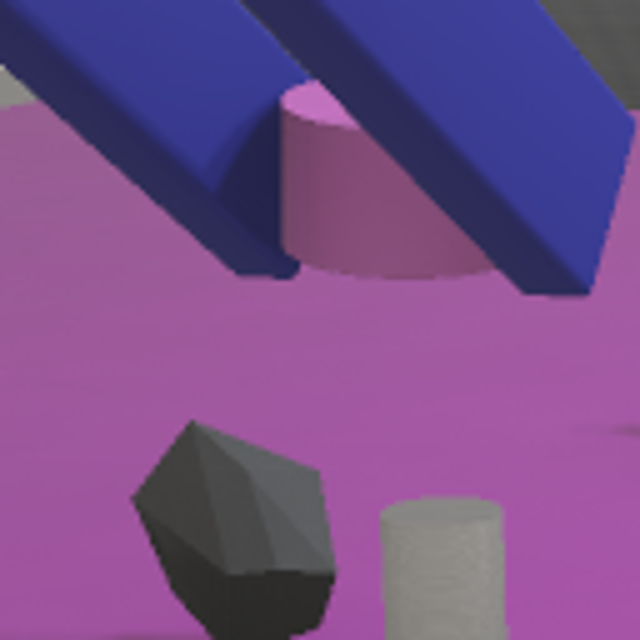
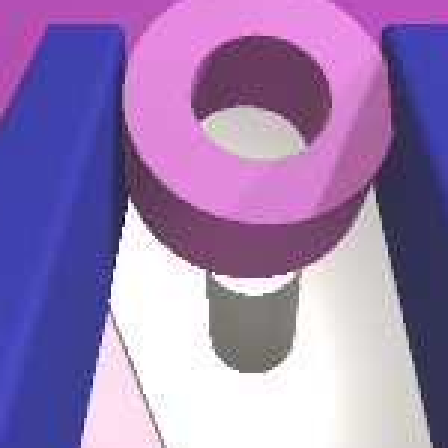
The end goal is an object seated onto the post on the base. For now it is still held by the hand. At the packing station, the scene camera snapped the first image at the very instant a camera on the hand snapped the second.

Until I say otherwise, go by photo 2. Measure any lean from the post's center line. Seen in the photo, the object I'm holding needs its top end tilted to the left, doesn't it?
Yes

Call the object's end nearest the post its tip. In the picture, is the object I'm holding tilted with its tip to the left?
Yes

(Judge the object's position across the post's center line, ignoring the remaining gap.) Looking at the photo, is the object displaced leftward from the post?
Yes

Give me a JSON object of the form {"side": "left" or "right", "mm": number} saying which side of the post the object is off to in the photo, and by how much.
{"side": "left", "mm": 0.8}

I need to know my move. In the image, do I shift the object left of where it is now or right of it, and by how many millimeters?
Right of it, 0.8 mm

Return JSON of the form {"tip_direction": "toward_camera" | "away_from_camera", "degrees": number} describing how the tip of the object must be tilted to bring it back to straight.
{"tip_direction": "toward_camera", "degrees": 4}

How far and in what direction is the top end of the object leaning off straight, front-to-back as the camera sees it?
4° toward the camera

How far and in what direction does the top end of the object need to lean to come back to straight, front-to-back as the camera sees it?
4° away from the camera

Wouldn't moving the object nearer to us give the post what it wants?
No

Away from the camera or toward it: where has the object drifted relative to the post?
Toward it

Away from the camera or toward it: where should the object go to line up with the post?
Away from it
